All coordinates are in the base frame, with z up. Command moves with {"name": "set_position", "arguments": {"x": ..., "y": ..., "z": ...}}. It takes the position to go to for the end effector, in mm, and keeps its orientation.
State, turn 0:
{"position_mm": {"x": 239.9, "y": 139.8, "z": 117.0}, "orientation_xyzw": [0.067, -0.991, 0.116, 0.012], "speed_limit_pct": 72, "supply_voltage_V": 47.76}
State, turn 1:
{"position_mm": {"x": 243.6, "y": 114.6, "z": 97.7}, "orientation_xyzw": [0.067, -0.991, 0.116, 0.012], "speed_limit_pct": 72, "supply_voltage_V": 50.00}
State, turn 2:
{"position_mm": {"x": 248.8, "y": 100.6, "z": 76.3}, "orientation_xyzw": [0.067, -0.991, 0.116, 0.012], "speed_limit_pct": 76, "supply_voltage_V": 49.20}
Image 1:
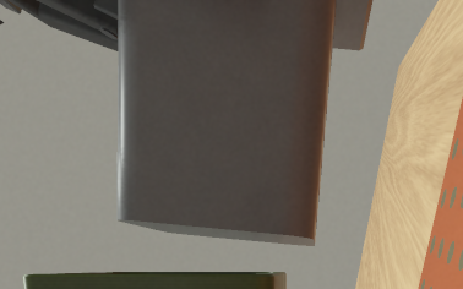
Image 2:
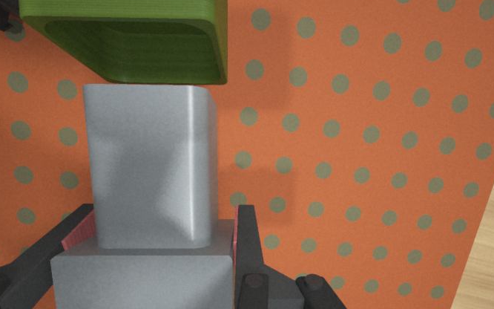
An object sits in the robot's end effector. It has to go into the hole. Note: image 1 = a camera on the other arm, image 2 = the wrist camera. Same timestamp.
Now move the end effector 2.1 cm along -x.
{"name": "set_position", "arguments": {"x": 227.8, "y": 100.6, "z": 76.3}}

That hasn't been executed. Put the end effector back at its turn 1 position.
{"name": "set_position", "arguments": {"x": 243.6, "y": 114.6, "z": 97.7}}
